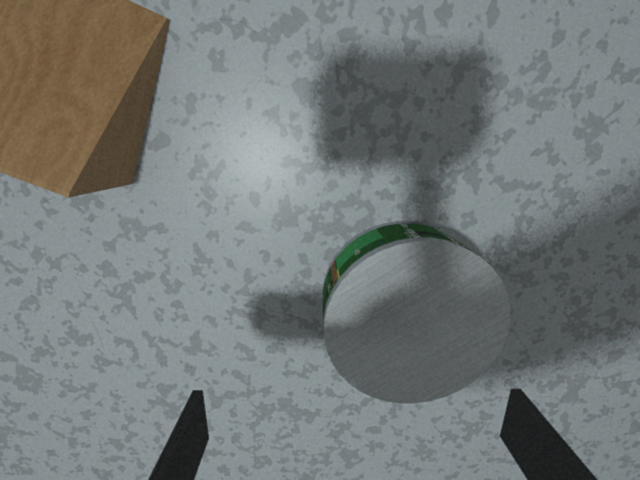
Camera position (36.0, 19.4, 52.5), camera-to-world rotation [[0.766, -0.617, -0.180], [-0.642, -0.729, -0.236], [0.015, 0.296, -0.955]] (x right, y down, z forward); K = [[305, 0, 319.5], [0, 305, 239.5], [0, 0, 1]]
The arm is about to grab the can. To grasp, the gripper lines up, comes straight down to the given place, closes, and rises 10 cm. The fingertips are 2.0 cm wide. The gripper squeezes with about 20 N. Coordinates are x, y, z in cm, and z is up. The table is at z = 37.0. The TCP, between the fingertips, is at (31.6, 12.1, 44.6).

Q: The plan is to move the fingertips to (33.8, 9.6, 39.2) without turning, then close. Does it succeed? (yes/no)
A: yes
